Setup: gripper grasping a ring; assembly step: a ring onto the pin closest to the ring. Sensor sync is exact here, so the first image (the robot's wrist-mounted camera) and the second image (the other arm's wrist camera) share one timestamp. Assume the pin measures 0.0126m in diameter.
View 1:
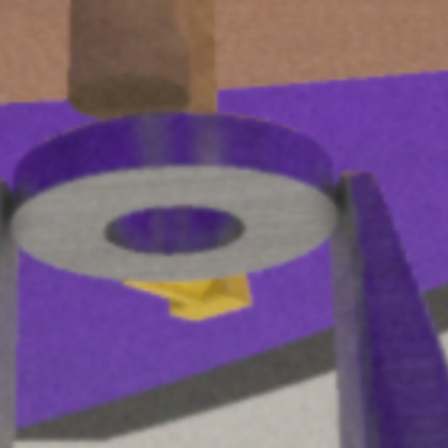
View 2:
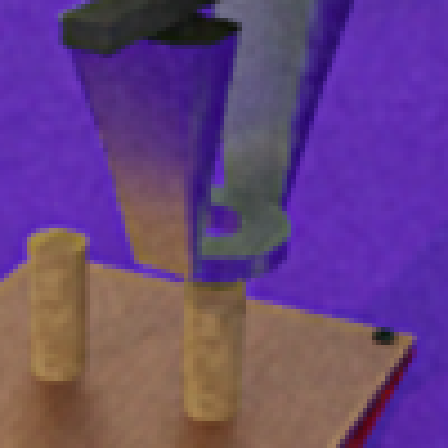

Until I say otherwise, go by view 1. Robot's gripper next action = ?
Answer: Swing the ring's rear end 3.9 deg further from the camera, pivoting on its leading end. Shift the ring 4.3 mm to the left and 0.5 mm further from the camera. Then push it straight on.
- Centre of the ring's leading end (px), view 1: [172, 181]
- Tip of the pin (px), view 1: [129, 99]
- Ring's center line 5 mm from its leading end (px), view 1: [174, 228]
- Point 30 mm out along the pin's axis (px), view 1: [129, 393]
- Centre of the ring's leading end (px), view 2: [208, 243]
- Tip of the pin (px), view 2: [215, 276]
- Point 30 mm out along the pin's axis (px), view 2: [220, 137]
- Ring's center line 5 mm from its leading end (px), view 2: [210, 221]
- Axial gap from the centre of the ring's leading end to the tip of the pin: 9.0 mm
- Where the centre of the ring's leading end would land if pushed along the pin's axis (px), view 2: [206, 284]
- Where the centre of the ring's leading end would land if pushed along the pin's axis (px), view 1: [171, 97]
